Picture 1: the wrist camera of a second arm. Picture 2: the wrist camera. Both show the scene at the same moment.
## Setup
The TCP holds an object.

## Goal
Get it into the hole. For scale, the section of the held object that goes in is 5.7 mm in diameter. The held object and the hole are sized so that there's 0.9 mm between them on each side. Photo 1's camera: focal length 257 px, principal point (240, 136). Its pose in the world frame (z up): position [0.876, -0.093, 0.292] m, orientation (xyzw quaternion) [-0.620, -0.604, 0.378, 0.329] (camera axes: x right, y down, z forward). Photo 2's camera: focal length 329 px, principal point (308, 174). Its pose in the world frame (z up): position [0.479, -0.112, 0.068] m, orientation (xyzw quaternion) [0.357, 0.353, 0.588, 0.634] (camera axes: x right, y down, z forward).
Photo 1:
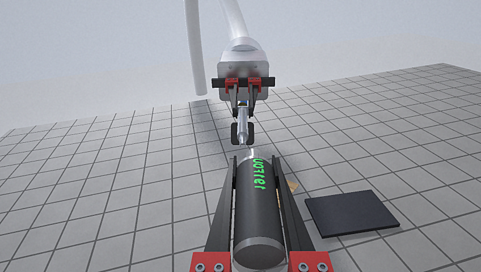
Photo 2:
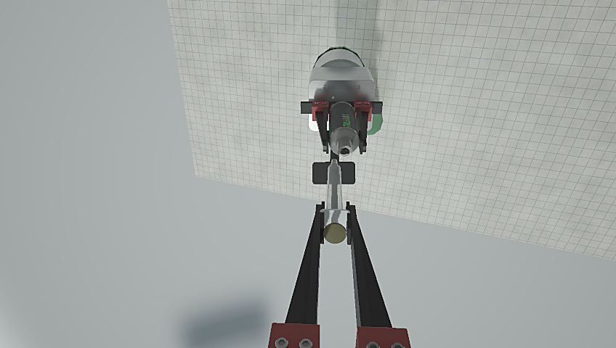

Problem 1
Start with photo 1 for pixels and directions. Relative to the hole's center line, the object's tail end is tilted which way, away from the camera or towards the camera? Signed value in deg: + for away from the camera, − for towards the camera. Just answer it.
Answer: 8

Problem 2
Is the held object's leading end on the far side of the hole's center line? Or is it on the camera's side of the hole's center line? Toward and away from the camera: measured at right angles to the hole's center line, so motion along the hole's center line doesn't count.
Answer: Camera's side
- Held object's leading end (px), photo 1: (242, 145)
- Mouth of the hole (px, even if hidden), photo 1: (253, 154)
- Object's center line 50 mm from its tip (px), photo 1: (242, 123)
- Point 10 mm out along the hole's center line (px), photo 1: (253, 147)
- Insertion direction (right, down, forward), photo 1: [-0.01, 0.51, -0.86]
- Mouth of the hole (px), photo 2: (345, 152)
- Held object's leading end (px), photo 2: (334, 161)
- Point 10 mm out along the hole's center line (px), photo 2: (345, 158)
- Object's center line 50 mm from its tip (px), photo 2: (334, 187)
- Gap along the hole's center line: 2.7 mm
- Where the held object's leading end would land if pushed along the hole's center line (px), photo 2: (334, 159)
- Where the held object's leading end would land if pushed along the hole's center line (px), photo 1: (242, 147)
